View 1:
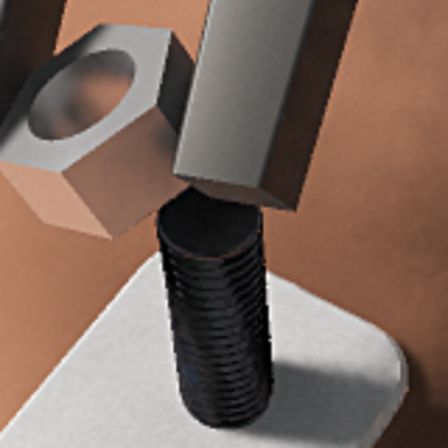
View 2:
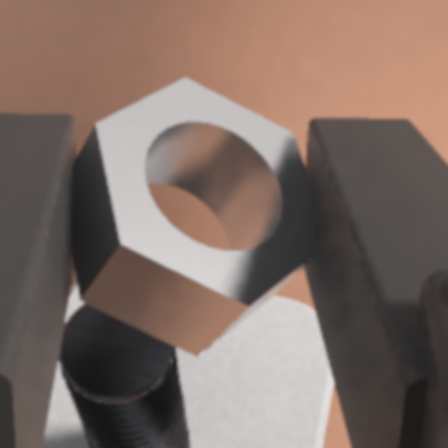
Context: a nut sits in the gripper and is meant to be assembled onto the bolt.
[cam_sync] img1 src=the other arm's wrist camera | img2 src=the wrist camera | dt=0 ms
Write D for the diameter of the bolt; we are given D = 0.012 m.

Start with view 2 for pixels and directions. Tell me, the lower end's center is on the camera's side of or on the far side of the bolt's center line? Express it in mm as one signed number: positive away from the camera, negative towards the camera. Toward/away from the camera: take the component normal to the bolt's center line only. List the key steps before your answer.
View 2: lower end at x=168, y=242, bolt at x=115, y=343
View 1: lower end at x=132, y=162, bolt at x=208, y=213
Let g be the gap along the axis, d the offset away from view 2's camera, and s the offset to the right in view 2
s ≈ 6.7 mm
In view 2 it looks 7.4 mm out along the axis: 0.43 g + 0.9 d - 0.07 s = 7.4
In view 1 it looks 6.1 mm out along the axis: 0.62 g - 0.77 d + 0.17 s = 6.1
Solving: g = 11.8 mm, d = 3.1 mm
So: 3.1
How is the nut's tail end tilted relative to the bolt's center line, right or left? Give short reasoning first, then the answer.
Lower end at x=168, y=242
10 mm back along its center line: x=213, y=184
If it were straight, that would be at x=160, y=180
The difference has a component of 52.2 px right
At about 12.02 px/mm, that's 52.2 / 12.02 = 4.3 mm
Its tail end leans asin(4.3 / 10) = 25° that way, so its lower end points left
So: Right
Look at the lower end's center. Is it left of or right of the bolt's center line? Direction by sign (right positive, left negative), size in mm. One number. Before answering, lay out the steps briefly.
Lower end at x=168, y=242, bolt at x=115, y=343
Gap along the axis ≈ 11.8 mm
Pushed straight on, it lands at x=176, y=302
Its miss has a component of 67.6 px right
Scale that way ≈ 10.07 px/mm
Offset = 67.6 / 10.07 = 6.7 mm
So: 6.7
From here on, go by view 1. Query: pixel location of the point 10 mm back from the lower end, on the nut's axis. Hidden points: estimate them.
x=82, y=95
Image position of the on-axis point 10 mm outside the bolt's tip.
x=202, y=154
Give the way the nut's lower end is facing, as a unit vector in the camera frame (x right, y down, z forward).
[0.50, 0.68, 0.54]
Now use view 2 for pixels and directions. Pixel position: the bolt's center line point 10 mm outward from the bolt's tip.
x=102, y=296
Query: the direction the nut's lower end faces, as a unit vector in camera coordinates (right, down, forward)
[-0.37, 0.57, 0.73]
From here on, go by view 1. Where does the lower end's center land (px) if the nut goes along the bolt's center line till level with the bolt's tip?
x=143, y=231
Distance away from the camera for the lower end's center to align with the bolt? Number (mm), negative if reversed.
1.3
